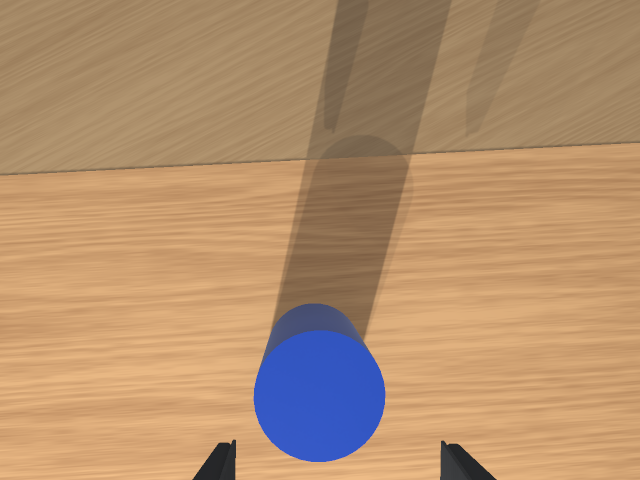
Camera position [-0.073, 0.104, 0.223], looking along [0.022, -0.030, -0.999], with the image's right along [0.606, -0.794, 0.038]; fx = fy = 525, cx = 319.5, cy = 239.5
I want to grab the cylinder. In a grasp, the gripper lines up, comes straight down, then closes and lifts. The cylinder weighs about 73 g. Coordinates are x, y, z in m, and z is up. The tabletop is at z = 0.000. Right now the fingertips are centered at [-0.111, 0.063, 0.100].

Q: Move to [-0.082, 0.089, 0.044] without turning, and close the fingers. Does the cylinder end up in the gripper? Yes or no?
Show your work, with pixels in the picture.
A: Open fingertips: [247, 286] and [388, 288]
Their height above the table: 0.044 m
Way in: clear.
Between the pads: nothing. They close 0.003 m to the side of it.
Answer: No
